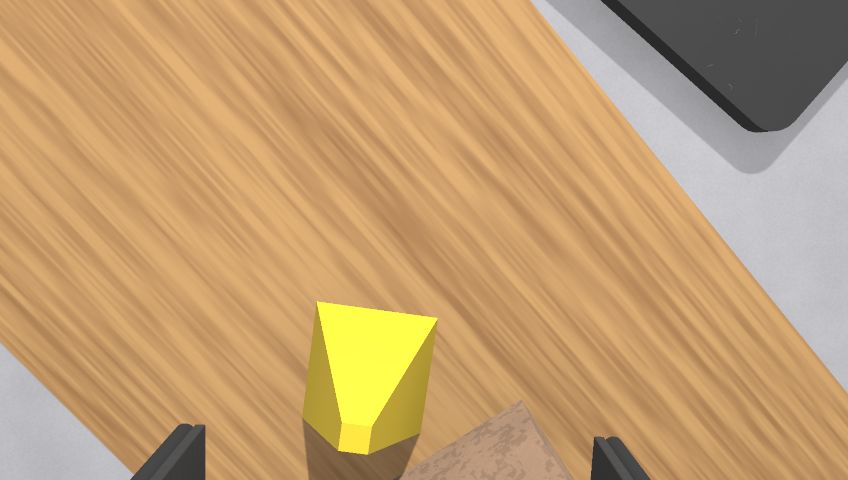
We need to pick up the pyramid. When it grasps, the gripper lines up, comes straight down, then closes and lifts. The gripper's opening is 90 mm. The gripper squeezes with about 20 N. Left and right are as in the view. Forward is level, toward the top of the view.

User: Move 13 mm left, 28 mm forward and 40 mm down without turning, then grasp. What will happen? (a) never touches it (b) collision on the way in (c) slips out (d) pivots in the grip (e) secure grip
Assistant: a

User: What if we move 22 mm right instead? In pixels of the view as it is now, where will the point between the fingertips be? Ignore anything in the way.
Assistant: (492, 468)

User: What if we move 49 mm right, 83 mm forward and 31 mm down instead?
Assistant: (582, 116)

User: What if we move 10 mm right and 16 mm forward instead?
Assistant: (444, 404)

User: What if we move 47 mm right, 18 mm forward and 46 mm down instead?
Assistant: (556, 336)

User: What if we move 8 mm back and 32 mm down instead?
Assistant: (402, 439)

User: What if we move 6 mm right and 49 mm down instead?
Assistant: (422, 391)

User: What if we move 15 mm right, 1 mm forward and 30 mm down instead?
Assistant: (455, 412)
